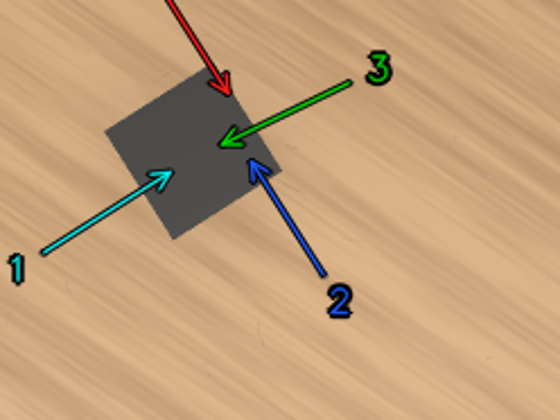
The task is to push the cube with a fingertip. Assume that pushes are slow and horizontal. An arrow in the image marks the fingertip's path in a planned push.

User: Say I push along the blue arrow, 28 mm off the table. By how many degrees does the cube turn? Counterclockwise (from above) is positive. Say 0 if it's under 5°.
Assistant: 19
